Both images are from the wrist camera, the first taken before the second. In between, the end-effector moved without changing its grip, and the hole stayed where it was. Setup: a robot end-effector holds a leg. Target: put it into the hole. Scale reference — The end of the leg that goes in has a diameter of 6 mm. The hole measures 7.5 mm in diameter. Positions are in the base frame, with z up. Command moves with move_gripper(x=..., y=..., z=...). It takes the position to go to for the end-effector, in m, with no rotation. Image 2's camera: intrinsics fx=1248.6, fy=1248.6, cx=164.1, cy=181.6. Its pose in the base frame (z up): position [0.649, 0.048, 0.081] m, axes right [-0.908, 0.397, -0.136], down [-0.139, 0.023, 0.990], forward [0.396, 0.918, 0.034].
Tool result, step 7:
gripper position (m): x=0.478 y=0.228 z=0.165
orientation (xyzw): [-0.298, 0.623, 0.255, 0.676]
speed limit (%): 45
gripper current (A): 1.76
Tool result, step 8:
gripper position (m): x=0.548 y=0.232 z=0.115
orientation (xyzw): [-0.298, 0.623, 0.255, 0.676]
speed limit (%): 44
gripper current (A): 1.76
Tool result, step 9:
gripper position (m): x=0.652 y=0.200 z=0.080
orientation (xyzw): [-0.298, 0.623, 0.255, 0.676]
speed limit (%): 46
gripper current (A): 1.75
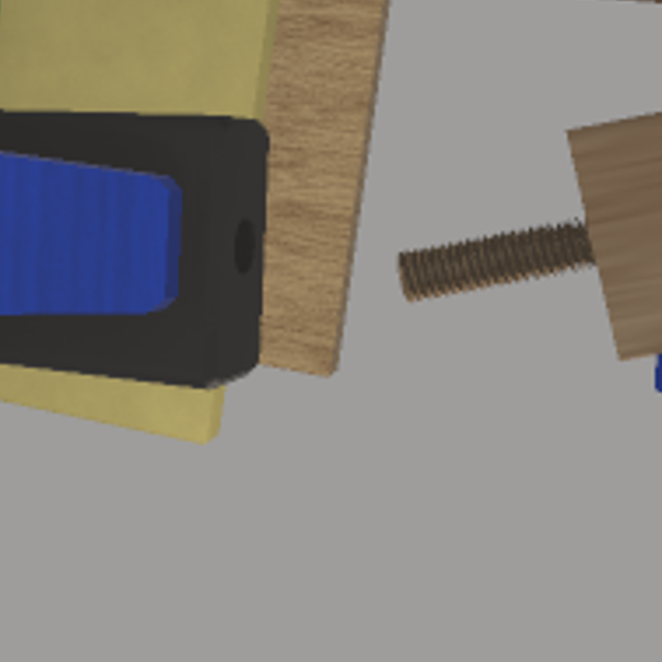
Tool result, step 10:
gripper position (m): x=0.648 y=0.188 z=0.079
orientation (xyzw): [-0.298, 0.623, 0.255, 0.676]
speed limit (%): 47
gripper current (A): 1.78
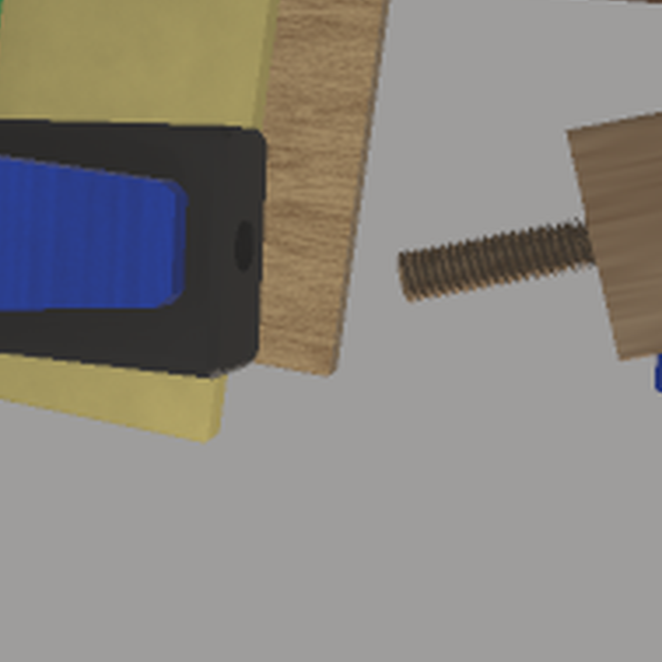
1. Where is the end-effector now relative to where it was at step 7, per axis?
x=0.170 y=-0.040 z=-0.086
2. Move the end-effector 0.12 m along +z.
move_gripper(x=0.648, y=0.188, z=0.199)
